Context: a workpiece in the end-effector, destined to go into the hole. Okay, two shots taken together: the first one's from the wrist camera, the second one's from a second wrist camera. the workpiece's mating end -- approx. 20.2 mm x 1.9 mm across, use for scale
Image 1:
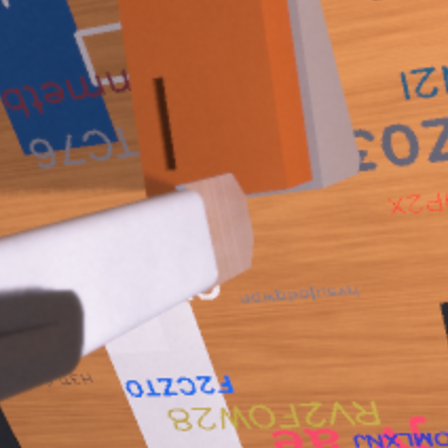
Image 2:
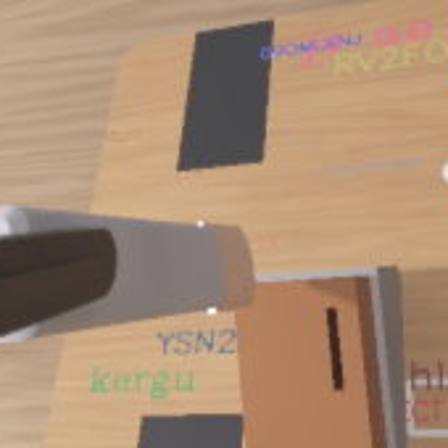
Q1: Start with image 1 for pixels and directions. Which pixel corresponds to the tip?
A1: (247, 216)

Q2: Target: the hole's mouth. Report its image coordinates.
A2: (164, 124)

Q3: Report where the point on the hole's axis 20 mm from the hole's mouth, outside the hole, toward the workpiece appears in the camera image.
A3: (131, 127)

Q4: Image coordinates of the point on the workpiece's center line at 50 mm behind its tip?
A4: (168, 247)

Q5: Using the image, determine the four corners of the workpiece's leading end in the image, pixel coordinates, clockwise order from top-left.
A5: (241, 196), (245, 195), (253, 236), (249, 237)

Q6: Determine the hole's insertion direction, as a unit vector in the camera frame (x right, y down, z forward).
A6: [0.39, -0.10, 0.91]

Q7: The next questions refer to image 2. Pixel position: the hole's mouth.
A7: (335, 348)

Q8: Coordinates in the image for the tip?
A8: (251, 266)

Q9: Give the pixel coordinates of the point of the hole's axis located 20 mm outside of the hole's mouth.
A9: (318, 356)

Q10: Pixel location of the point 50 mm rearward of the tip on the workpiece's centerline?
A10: (187, 268)

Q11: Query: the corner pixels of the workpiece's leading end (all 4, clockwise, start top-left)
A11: (247, 249), (250, 248), (256, 283), (252, 283)

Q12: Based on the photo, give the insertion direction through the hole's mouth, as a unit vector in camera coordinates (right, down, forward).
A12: [0.39, 0.10, 0.91]

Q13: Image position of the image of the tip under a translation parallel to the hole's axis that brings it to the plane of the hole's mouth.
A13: (258, 266)

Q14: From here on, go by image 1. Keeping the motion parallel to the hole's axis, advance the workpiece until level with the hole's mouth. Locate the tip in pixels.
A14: (255, 213)

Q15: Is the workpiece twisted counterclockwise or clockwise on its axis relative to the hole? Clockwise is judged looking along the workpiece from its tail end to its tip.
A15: counterclockwise

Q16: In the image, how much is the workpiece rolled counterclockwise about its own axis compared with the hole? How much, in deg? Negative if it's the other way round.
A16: 4

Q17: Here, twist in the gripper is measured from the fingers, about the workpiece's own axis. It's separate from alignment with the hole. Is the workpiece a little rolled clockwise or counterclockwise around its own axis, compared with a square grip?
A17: counterclockwise

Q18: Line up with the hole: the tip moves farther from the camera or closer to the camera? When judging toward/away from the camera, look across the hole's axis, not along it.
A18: farther

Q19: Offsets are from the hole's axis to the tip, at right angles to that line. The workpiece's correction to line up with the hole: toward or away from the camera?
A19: Away
